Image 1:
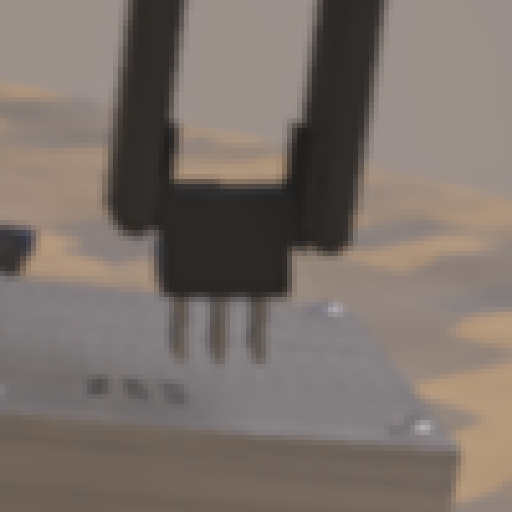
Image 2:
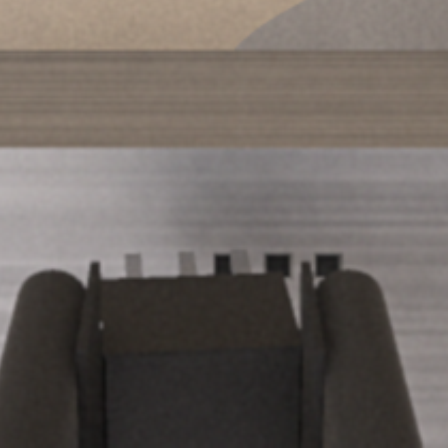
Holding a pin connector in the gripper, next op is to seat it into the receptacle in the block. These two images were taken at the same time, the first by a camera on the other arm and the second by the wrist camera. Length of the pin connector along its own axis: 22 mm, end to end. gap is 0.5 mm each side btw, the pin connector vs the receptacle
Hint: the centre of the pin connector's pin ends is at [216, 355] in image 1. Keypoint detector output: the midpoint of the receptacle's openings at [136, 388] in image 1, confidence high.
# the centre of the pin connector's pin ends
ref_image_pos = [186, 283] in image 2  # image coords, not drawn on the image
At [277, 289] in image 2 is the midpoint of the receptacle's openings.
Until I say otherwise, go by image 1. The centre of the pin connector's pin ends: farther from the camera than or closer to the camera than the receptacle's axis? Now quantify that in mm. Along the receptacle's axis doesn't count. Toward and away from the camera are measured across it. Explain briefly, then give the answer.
Image 1: leading end at [216, 355], receptacle at [136, 388]
Image 2: leading end at [186, 283], receptacle at [277, 289]
Let g be the gap along the axis, d the offset away from image 1's camera, and s the offset to the right in image 1
s ≈ 9.8 mm
In image 1 it looks 5.6 mm out along the axis: 0.96 g + 0.28 d - 0.01 s = 5.6
In image 2 it looks -1.5 mm out along the axis: 0.48 g + 0.85 d - 0.22 s = -1.5
Solving: g = 6.8 mm, d = -3.1 mm
So: 3.1 mm closer
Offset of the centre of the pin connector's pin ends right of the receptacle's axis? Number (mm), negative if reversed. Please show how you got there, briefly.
Leading end at [216, 355], receptacle at [136, 388]
Gap along the axis ≈ 6.8 mm
Pushed straight in, it lands at [209, 404]
Its miss has a component of 74.9 px right
Scale that way ≈ 7.64 px/mm
Offset = 74.9 / 7.64 = 9.8 mm
So: 9.8
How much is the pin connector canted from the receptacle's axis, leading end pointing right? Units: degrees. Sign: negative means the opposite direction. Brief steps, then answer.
Leading end at [216, 355]
20 mm back along its center line: [225, 203]
If it were straight, that would be at [236, 204]
The difference has a component of 11.7 px left
At about 7.87 px/mm, that's 11.7 / 7.87 = 1.5 mm
Its back end leans asin(1.5 / 20) = 4° that way, so its leading end points right
So: 4
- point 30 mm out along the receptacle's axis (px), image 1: [164, 165]
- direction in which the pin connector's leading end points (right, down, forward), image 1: [-0.04, 0.99, 0.17]
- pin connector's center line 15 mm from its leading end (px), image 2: [197, 366]
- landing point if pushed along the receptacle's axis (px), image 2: [186, 250]
